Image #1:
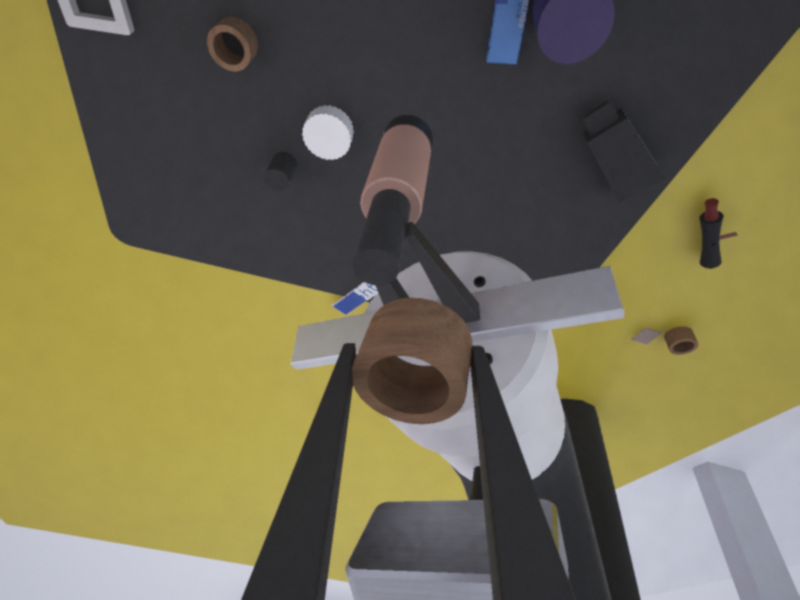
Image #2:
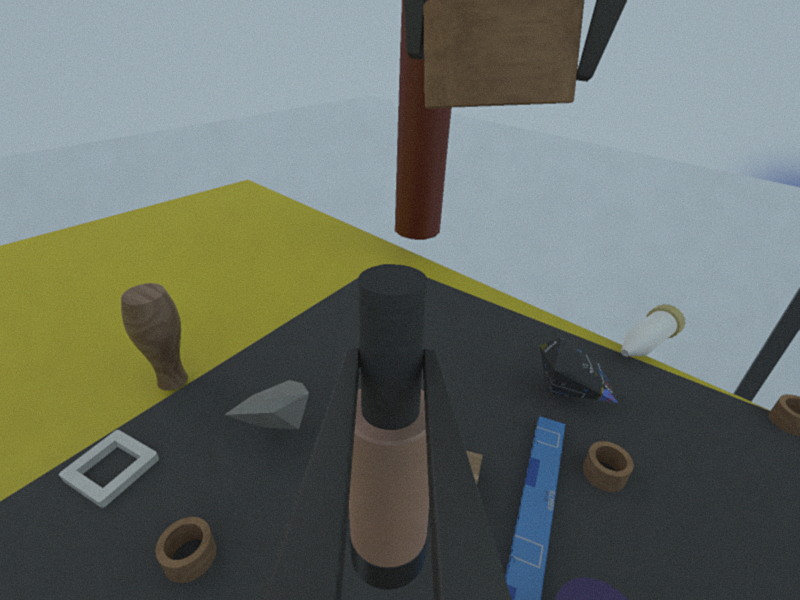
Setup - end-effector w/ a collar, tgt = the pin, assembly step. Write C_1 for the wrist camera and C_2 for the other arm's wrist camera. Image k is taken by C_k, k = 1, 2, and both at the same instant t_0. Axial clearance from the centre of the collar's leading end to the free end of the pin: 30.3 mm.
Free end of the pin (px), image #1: (375, 267)
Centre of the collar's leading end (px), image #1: (419, 338)
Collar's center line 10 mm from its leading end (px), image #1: (411, 372)
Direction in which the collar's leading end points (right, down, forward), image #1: [0.21, -0.60, 0.77]
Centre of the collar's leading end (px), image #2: (497, 105)
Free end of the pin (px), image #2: (392, 278)
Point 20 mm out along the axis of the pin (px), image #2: (394, 170)
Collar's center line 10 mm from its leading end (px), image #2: (500, 32)
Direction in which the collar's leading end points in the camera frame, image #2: [0.04, 0.92, 0.39]
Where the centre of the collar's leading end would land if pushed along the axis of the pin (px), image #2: (476, 279)
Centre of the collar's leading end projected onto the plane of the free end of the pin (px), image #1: (429, 254)
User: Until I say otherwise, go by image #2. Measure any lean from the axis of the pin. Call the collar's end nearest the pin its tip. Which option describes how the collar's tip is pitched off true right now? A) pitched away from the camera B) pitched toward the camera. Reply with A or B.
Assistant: B
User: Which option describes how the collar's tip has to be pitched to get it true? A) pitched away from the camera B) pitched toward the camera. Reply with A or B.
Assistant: A
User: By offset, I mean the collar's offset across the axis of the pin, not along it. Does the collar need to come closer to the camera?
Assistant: Yes.
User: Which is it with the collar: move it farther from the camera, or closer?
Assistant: Move it closer to the camera, 2.0 mm.
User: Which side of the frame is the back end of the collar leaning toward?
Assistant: Left
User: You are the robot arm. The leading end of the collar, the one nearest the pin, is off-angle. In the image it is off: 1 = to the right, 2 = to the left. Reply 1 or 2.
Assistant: 1
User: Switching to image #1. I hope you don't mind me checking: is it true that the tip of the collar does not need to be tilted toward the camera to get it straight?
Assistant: No
